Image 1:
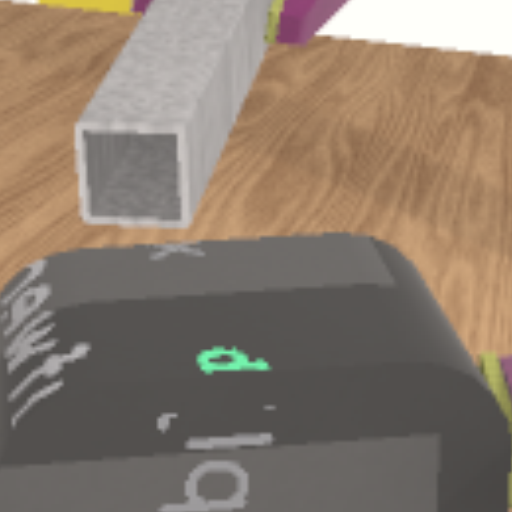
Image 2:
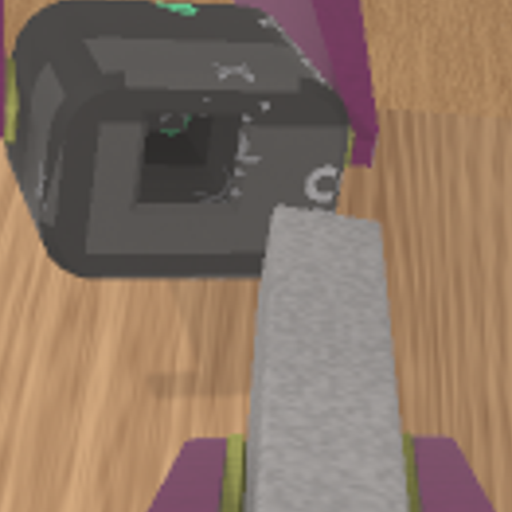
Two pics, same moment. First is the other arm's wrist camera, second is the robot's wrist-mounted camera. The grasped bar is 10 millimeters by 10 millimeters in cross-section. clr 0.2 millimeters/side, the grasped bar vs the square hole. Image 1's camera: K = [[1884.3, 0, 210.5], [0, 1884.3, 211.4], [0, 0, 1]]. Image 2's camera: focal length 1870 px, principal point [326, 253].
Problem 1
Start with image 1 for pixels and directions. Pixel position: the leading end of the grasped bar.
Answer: [132, 175]
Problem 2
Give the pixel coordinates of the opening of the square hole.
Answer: [225, 352]
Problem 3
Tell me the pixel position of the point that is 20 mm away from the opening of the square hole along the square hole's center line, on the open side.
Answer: [190, 250]
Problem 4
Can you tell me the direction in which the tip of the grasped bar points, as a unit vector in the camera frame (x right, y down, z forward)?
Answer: [-0.19, 0.45, -0.87]
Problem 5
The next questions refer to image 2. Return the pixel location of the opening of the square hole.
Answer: [191, 163]
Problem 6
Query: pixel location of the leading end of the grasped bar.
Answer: [318, 263]
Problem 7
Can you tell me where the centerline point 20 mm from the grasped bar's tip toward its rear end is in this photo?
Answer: [319, 349]
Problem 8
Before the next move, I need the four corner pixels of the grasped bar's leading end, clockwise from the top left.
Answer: [274, 204], [382, 222], [362, 321], [256, 304]
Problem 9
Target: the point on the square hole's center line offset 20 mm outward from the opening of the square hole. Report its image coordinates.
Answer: [244, 250]
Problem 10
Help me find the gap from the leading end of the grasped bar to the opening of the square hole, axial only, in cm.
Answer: 2.94
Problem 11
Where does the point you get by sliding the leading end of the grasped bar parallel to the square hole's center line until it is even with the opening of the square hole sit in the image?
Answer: [231, 134]
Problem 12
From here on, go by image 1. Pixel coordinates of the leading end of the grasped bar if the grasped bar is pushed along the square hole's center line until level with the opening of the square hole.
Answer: [173, 313]
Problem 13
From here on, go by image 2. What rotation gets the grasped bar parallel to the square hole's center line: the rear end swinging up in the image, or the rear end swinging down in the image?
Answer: Down
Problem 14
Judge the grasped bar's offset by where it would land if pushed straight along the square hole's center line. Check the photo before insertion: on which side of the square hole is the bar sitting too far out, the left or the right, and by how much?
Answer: The right, 4.4 mm
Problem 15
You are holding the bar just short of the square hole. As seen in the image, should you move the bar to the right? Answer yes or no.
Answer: No
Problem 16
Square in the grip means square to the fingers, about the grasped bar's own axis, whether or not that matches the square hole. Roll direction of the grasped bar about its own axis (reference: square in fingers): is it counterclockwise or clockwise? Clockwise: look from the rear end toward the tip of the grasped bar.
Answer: Clockwise
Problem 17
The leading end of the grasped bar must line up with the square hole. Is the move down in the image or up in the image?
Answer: Down
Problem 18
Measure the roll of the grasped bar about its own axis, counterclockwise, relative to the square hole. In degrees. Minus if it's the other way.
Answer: -2
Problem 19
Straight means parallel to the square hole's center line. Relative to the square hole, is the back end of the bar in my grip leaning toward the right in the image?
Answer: No
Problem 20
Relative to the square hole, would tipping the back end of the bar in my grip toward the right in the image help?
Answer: Yes
